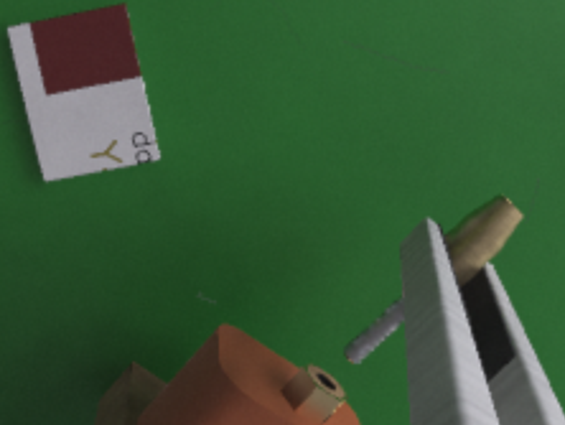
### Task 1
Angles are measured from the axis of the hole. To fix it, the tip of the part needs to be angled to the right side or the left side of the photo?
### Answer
It needs to be angled to the right side.
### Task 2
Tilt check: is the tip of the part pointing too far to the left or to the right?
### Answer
left
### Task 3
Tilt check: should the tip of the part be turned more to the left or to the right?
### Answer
right
